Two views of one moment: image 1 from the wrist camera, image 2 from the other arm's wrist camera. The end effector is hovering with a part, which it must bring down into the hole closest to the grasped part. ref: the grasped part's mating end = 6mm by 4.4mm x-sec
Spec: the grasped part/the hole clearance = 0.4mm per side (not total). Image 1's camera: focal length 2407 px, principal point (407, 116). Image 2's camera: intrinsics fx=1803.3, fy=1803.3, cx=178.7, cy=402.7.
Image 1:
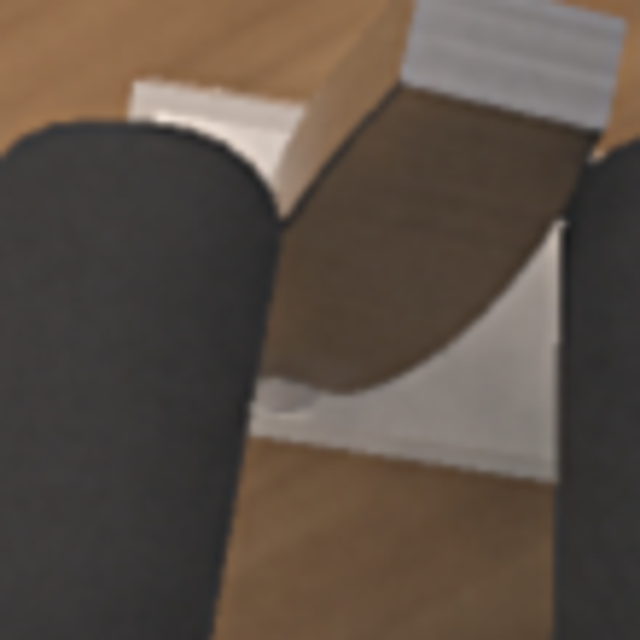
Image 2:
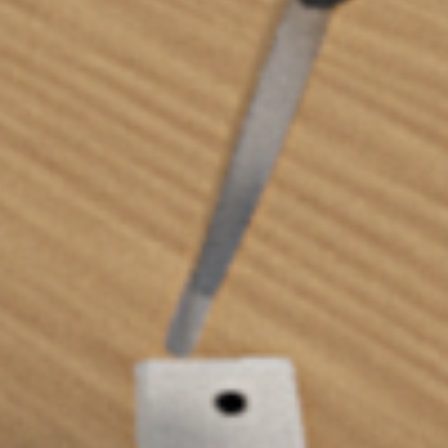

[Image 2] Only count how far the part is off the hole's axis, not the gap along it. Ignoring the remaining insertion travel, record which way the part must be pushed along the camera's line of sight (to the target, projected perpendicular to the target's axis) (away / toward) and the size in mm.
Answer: Away, 1.1 mm
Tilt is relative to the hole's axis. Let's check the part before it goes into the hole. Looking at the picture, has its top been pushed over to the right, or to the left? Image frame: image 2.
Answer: Right
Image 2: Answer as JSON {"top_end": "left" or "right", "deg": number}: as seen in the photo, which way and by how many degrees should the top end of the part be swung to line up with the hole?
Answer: {"top_end": "left", "deg": 16}
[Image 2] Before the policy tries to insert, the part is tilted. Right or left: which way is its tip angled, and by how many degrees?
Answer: Left, 16 degrees
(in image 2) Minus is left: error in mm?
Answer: -7.3 mm
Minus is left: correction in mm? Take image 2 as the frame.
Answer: 7.3 mm
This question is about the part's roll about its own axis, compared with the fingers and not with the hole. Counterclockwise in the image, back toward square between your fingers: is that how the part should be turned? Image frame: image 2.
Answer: Yes
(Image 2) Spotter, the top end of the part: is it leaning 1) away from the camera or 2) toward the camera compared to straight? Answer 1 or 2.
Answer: 2
